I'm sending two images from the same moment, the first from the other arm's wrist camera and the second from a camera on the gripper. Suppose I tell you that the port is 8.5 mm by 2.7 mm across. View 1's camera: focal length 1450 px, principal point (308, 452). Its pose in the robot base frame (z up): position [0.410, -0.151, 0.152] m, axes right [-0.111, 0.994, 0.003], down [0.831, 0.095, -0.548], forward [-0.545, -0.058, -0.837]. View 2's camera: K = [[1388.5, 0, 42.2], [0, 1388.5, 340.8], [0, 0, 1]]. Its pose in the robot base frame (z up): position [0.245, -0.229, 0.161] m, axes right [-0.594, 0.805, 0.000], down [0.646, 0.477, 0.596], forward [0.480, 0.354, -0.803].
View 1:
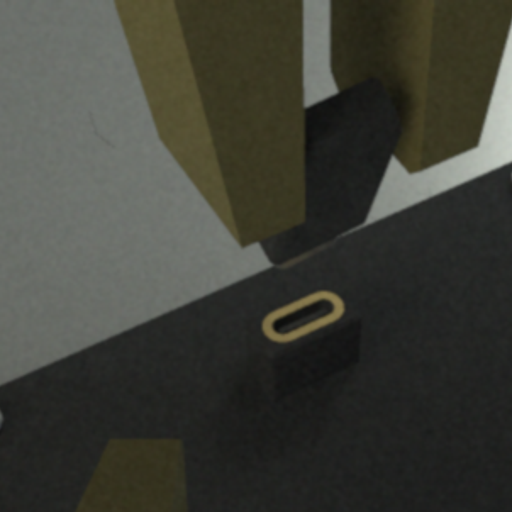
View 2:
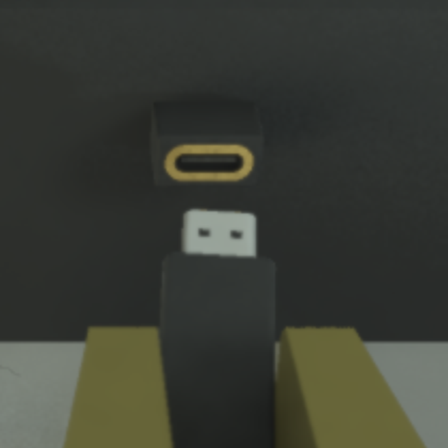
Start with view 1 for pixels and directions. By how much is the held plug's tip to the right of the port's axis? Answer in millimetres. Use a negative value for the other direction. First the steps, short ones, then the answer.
Tip at (303, 248), port at (303, 316)
Gap along the axis ≈ 12.5 mm
Pushed straight in, it lands at (303, 316)
Its miss has a component of 0.2 px to the right
Scale that way ≈ 8.17 px/mm
Offset = 0.2 / 8.17 = 0.0 mm
Final answer: 0.0

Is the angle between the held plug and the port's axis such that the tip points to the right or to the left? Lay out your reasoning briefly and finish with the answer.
Tip at (303, 248)
30 mm back along its center line: (336, 140)
If it were straight, that would be at (303, 44)
The difference has a component of 32.4 px to the right
At about 10.37 px/mm, that's 32.4 / 10.37 = 3.1 mm
Its tail end leans asin(3.1 / 30) = 6° that way, so its tip points to the left
Final answer: left

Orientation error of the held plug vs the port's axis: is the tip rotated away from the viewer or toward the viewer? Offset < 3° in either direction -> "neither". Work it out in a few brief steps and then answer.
Tip at (303, 248)
30 mm back along its center line: (336, 140)
If it were straight, that would be at (303, 44)
The difference has a component of 78.6 px toward the viewer
At about 7.26 px/mm, that's 78.6 / 7.26 = 10.8 mm
Its tail end leans asin(10.8 / 30) = 21° that way, so its tip points away from the viewer
Final answer: away
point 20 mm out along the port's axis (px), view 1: (303, 203)
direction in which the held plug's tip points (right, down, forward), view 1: [-0.11, 0.21, 0.97]
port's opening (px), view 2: (209, 162)
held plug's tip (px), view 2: (219, 216)
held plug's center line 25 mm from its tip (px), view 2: (214, 407)
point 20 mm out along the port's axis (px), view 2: (226, 252)
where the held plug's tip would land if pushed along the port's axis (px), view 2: (209, 162)
